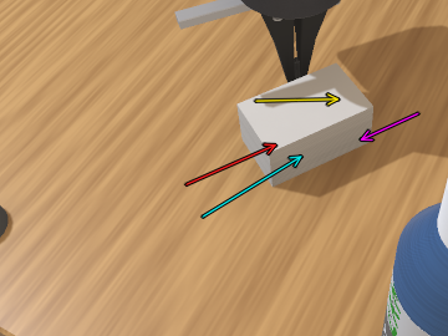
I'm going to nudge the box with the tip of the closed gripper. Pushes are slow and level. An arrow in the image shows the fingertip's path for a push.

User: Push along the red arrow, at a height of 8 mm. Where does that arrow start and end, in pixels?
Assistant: From [186, 184] to [275, 145]

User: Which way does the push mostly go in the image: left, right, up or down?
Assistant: right

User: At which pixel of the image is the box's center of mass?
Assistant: [305, 123]

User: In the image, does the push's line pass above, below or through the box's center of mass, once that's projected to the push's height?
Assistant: Through it

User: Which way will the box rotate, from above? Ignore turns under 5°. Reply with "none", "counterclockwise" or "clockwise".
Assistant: none
